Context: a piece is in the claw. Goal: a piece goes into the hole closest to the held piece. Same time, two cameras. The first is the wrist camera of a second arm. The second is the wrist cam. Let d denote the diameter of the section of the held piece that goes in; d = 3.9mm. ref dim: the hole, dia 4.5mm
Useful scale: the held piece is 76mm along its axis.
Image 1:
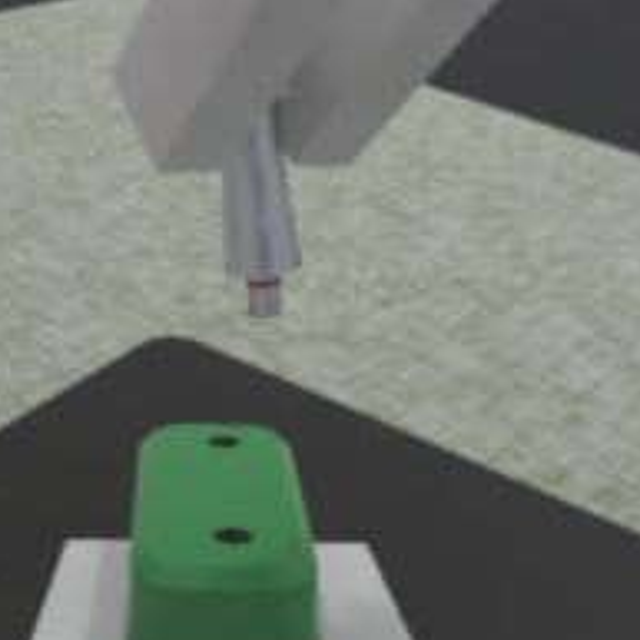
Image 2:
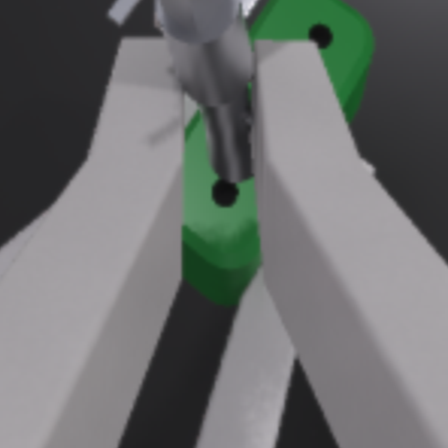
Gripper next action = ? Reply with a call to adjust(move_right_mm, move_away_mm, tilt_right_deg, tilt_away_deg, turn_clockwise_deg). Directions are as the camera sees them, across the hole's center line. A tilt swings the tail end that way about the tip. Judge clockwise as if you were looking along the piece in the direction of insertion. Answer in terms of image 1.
adjust(-3.4, 1.0, 6, 3, 0)
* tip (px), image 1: (266,313)
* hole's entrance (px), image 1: (233,536)
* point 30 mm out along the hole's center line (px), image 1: (236,260)
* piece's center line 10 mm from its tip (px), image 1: (258,222)
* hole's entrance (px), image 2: (224,192)
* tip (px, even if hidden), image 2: (240,161)
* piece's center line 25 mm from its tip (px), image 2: (221,92)
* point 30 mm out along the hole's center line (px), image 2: (226,126)
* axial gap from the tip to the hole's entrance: 25 mm
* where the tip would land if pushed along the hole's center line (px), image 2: (237,212)
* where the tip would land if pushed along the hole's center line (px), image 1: (264,541)
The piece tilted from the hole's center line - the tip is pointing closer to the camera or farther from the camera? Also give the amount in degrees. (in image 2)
1° closer
